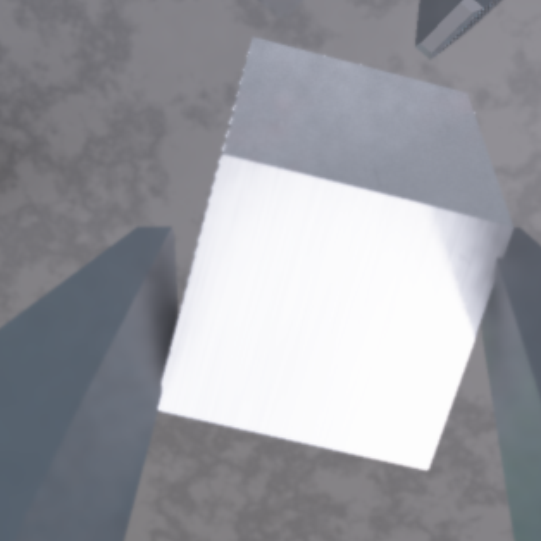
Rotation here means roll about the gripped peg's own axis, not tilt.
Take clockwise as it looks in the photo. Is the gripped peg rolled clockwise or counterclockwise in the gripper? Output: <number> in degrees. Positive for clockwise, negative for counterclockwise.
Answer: +16
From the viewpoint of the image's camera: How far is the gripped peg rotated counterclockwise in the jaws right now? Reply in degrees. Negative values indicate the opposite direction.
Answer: -16
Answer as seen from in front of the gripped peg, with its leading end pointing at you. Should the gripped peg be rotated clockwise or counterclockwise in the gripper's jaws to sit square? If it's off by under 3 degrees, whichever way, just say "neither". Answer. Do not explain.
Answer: clockwise
